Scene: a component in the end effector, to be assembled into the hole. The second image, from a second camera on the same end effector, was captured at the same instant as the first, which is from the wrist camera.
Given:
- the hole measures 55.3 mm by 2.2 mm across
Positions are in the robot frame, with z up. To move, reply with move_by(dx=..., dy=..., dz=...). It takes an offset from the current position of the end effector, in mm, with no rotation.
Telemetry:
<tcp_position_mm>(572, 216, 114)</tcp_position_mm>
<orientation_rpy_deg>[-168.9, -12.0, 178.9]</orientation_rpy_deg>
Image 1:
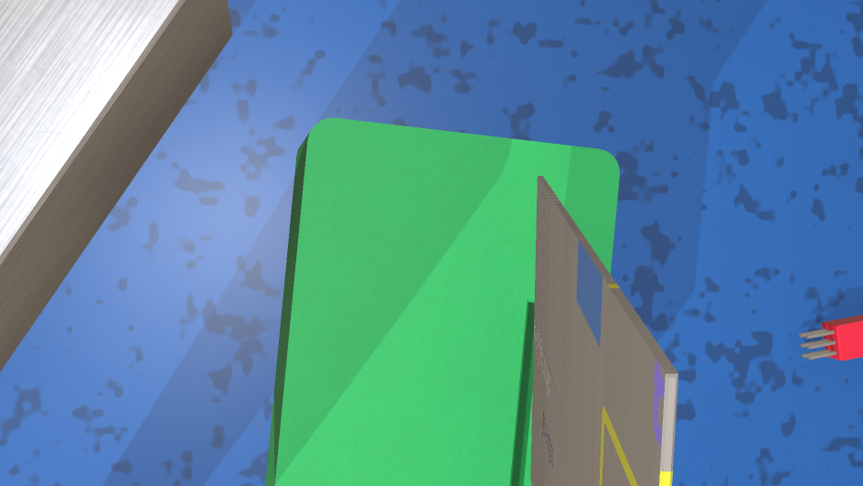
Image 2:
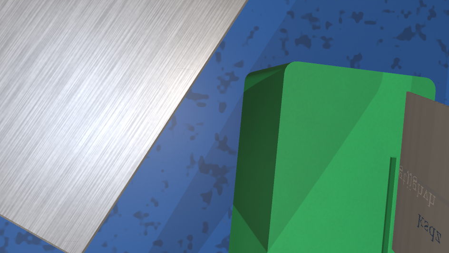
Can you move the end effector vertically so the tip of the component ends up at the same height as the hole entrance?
move_by(dx=0, dy=0, dz=-5)
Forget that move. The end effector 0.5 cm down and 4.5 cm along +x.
move_by(dx=45, dy=0, dz=-5)
